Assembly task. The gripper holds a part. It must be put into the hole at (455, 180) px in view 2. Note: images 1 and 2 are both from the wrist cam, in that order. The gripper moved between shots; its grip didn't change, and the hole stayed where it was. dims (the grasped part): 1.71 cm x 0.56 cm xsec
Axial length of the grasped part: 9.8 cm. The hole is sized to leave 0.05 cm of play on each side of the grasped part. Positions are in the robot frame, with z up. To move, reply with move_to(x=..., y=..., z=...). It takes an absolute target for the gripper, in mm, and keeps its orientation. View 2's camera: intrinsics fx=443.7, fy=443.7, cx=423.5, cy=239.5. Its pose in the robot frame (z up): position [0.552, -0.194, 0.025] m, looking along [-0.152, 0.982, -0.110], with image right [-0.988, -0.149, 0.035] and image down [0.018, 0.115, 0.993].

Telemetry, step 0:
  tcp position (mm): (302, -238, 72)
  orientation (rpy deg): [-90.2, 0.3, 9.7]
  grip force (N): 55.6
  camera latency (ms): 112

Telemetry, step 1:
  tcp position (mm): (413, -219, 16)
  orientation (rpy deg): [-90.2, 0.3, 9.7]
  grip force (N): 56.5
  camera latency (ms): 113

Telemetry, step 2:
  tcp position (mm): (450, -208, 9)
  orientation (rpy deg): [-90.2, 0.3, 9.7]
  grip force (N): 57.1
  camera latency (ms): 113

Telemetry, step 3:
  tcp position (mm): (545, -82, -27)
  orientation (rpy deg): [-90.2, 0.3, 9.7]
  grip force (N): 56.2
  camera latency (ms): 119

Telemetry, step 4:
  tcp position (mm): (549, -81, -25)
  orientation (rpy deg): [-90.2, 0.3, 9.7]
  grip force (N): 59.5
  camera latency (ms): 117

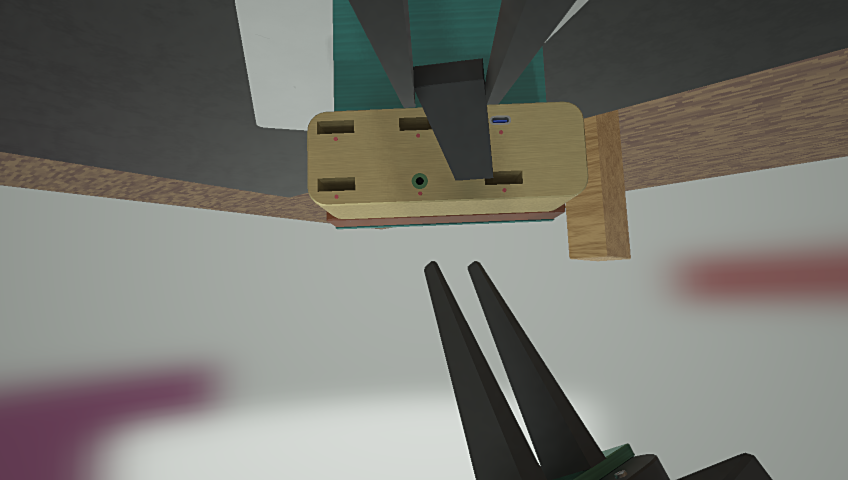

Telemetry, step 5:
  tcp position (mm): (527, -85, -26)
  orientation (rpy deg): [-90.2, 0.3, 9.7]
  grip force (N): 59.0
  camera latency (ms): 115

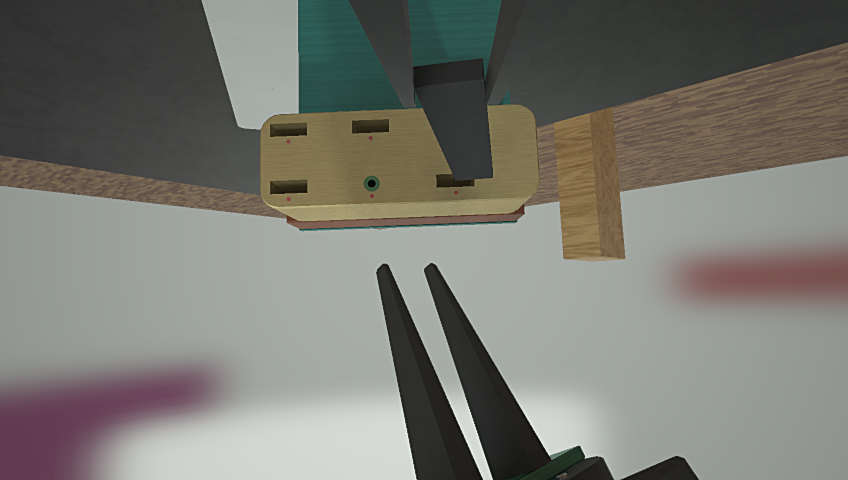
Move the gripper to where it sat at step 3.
move_to(x=545, y=-82, z=-27)
